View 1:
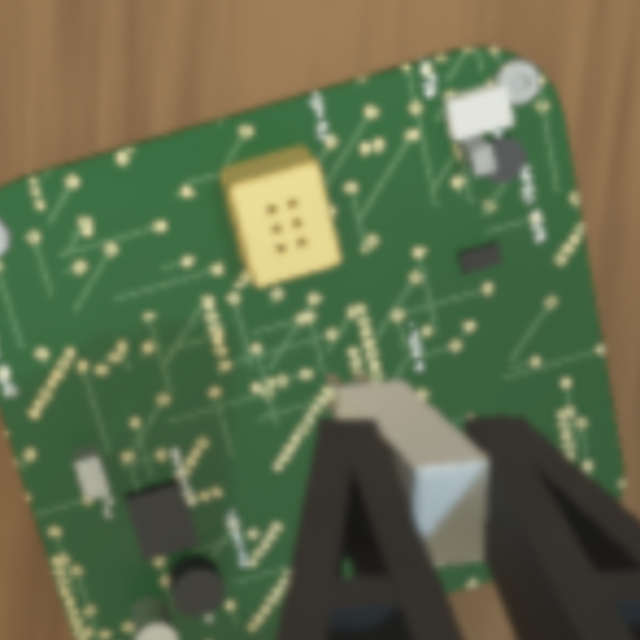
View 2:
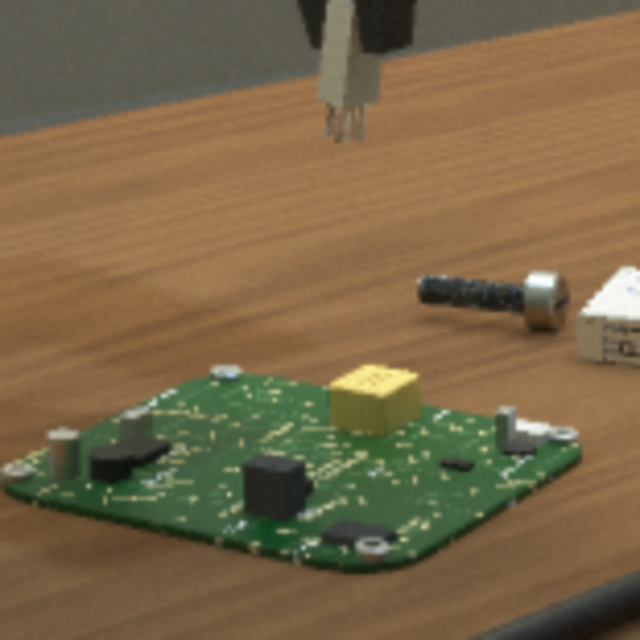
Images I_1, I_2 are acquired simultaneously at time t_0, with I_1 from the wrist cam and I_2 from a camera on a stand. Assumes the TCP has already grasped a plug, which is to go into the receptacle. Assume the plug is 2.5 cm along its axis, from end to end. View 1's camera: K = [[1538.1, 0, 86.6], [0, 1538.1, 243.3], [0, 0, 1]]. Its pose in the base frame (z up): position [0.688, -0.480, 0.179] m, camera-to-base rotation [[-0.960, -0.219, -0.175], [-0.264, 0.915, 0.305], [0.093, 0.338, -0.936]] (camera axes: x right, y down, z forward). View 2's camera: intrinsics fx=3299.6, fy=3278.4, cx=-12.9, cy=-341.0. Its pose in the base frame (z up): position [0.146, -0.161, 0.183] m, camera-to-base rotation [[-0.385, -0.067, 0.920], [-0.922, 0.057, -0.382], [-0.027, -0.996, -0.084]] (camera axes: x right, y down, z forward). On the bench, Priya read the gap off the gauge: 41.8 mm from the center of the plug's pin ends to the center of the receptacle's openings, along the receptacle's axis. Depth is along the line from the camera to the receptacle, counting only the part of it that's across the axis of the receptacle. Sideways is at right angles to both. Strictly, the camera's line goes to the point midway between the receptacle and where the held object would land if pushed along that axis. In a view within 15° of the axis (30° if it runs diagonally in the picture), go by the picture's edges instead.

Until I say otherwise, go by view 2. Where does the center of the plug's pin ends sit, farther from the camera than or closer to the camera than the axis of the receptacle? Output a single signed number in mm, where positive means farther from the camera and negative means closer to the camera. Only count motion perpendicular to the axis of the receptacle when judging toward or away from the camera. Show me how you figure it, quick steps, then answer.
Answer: View 2: tip at [343, 139], receptacle at [374, 378]
View 1: tip at [342, 401], receptacle at [287, 226]
Let g be the gap along the axis, d the offset away from view 2's camera, and s the offset to the right in view 2
s ≈ -4.6 mm
In view 2 it looks 40.2 mm out along the axis: 0.95 g + 0.3 d = 40.2
In view 1 it looks 16.5 mm out along the axis: 0.39 g - 0.9 d - 0.2 s = 16.5
Solving: g = 42.0 mm, d = 0.9 mm
=> 0.9
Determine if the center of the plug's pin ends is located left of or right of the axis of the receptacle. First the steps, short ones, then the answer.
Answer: Tip at [343, 139], receptacle at [374, 378]
Gap along the axis ≈ 41.8 mm
Pushed straight in, it lands at [347, 377]
Its miss has a component of 26.7 px left
Scale that way ≈ 5.85 px/mm
Offset = 26.7 / 5.85 = 4.6 mm
=> Left
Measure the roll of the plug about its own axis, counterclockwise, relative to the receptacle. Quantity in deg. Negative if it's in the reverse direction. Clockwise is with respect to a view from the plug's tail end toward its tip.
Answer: -14
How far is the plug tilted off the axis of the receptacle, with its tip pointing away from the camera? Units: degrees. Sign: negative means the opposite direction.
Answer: 1
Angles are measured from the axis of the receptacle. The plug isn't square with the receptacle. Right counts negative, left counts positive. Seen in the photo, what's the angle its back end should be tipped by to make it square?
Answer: 7°
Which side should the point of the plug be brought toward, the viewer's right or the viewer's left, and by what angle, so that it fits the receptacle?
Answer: The viewer's right, 7°
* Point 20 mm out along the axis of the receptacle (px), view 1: [327, 288]
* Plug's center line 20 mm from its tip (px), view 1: [427, 490]
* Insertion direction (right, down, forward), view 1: [-0.09, -0.34, 0.94]
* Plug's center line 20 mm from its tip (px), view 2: [355, 26]
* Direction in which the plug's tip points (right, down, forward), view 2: [-0.09, 0.99, 0.11]
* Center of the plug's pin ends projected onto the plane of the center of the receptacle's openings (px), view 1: [255, 249]
